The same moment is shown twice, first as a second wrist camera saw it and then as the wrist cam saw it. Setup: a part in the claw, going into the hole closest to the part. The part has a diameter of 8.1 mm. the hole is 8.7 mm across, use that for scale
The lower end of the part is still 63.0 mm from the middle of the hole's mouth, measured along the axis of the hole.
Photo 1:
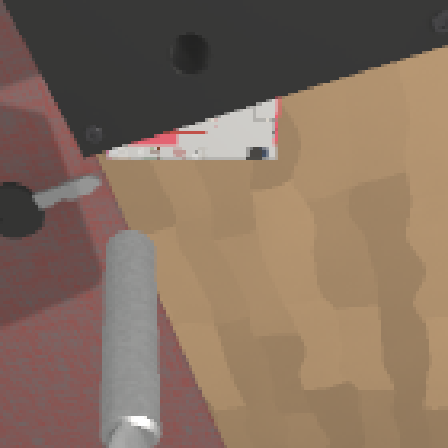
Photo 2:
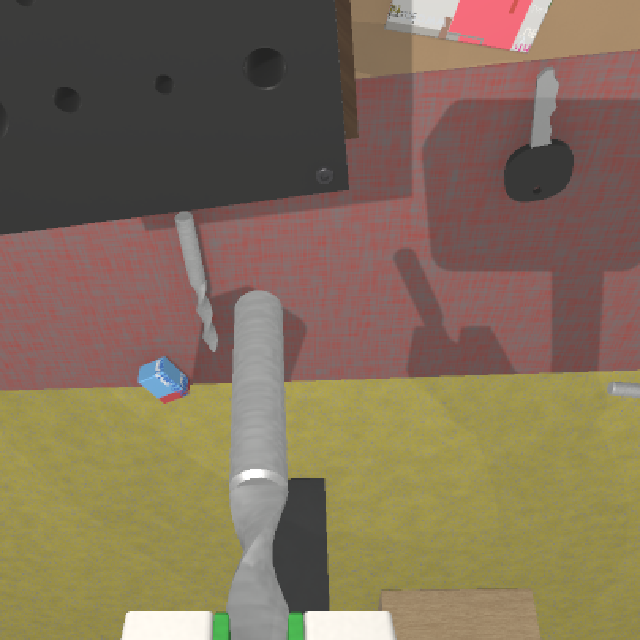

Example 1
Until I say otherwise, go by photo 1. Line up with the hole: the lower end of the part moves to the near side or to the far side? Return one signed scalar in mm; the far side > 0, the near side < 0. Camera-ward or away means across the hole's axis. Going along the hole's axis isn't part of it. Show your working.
Photo 1: leading end at [130, 247], hole at [189, 55]
Photo 2: leading end at [258, 307], hole at [265, 68]
Let g be the gap along the axis, d the offset away from photo 1's camera, and s the offset to the right in photo 1
s ≈ -4.0 mm
In photo 1 it looks 29.7 mm out along the axis: 0.46 g + 0.89 d + 0.02 s = 29.7
In photo 2 it looks -0.5 mm across the axis (right is positive): 0.93 d + 0.37 s = -0.5
Solving: g = 62.7 mm, d = 1.1 mm
Answer: -1.1

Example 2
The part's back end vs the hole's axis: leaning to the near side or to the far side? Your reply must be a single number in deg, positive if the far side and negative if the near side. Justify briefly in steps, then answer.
If it were straight, the part would be seen about 41° from end-on
It's seen about 39° from end-on
Its back end leans 41 - 39 = 2° to the near side, so its leading end points to the far side
Answer: -2

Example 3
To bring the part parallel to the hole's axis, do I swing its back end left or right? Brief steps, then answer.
Leading end at [130, 247]
30 mm back along its center line: [130, 384]
If it were straight, that would be at [100, 385]
The difference has a component of 28.9 px right
At about 7.13 px/mm, that's 28.9 / 7.13 = 4.1 mm
Its back end leans asin(4.1 / 30) = 8° that way, so its leading end points left
Answer: Left

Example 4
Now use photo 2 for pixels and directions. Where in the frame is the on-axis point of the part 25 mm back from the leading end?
[258, 414]

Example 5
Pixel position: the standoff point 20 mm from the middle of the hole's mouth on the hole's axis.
[264, 128]

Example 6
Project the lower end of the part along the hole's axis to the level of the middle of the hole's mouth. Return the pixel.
[262, 87]

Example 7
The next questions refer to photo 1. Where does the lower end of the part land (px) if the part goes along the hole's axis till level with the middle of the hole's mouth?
[170, 55]

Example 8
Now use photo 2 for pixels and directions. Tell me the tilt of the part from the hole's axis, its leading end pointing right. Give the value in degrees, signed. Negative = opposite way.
-1

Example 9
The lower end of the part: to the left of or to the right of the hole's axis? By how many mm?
Left, 0.5 mm
